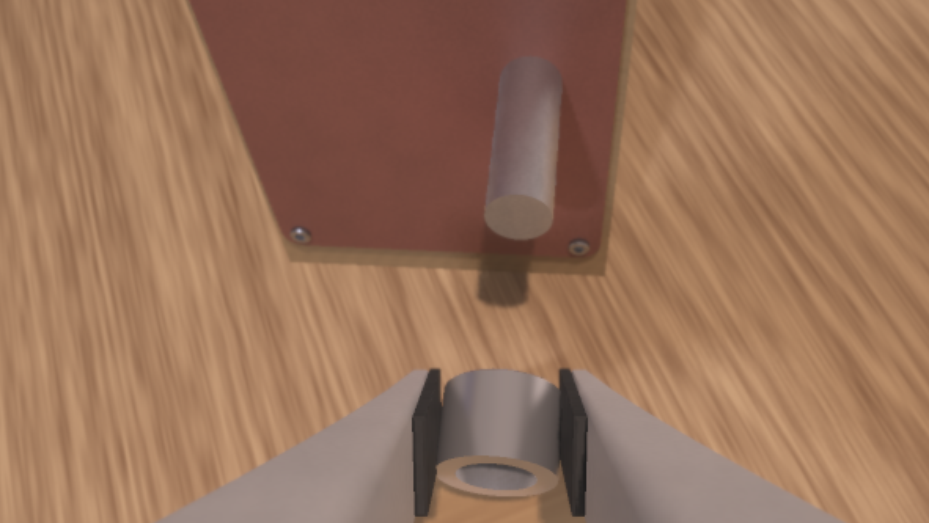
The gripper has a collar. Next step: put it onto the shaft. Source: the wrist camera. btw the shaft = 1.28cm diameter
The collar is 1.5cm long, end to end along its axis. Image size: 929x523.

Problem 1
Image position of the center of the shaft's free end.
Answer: (518, 217)
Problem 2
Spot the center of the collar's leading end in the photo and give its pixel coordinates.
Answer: (503, 394)
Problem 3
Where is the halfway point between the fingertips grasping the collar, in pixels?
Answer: (499, 409)
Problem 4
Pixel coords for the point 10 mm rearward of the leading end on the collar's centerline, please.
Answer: (498, 450)
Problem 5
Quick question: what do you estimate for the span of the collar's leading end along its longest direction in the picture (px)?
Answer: 119
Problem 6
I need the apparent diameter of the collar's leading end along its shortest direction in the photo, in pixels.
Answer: 48
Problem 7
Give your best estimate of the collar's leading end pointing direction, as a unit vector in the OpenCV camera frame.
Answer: [0.08, -0.92, 0.39]
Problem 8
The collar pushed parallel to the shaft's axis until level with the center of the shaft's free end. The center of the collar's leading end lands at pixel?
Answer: (519, 218)
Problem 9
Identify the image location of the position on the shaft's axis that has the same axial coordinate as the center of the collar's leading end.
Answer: (502, 393)
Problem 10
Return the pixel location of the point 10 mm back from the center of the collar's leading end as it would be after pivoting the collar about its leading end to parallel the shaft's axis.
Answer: (498, 448)
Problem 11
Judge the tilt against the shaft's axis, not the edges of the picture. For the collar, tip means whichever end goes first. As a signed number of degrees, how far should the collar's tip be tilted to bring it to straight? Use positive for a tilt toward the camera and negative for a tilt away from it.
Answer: -4°
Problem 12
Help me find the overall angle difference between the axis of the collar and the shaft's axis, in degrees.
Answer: 4
